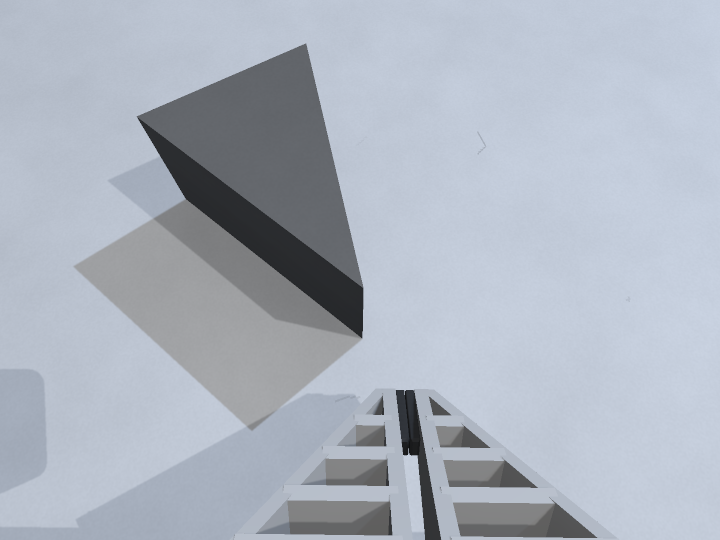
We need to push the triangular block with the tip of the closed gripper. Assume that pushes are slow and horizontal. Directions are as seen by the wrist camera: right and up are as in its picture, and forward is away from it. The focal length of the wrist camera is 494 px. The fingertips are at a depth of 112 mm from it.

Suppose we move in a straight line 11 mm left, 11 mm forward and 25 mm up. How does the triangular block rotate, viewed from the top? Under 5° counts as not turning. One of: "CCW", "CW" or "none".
none

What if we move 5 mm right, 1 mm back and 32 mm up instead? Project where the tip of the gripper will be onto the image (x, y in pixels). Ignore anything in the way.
[425, 257]

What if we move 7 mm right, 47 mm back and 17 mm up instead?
[487, 356]
